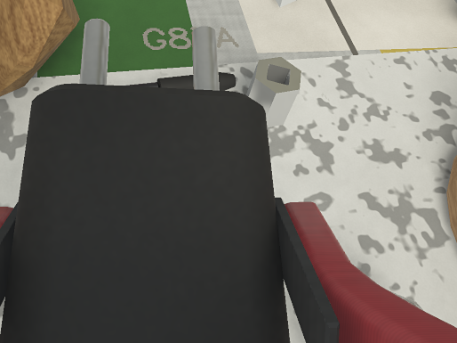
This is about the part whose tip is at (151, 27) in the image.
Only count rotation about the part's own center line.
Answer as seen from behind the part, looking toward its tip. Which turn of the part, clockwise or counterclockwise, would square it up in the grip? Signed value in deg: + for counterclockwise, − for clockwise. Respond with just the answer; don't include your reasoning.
+8
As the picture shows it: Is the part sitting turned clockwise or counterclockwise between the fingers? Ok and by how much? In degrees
8 degrees clockwise
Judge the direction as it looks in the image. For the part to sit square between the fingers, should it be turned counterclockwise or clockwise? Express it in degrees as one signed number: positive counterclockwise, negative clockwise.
+8
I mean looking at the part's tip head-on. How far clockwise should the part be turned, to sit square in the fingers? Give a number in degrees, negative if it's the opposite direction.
+8
